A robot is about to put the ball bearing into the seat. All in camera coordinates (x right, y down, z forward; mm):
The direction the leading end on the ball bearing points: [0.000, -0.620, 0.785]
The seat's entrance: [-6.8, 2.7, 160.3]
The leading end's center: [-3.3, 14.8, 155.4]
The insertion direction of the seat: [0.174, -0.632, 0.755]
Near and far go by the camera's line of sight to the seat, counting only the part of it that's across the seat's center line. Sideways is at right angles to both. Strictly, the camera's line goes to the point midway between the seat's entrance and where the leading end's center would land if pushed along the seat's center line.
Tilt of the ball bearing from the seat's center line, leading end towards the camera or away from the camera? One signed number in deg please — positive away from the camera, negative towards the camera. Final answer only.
4
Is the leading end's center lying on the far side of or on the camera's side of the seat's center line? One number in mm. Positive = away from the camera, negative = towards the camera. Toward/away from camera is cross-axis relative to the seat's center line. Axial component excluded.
4.7
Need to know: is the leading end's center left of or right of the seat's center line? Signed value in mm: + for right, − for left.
6.7
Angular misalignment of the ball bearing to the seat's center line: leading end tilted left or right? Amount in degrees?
left, 9°
